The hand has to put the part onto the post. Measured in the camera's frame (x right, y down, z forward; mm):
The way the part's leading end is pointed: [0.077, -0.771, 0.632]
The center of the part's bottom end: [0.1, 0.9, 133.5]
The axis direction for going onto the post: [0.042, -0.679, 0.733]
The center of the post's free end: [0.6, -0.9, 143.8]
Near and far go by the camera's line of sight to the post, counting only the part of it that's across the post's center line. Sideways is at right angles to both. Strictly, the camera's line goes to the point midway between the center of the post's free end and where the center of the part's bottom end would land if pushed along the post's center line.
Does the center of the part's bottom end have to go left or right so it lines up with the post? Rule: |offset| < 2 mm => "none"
none

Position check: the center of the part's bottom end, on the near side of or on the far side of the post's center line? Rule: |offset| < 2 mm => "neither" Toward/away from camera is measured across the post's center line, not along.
Near side

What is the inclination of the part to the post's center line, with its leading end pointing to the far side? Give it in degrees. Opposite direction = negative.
-8

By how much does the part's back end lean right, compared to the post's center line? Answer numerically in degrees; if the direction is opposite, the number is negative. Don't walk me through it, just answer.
-2
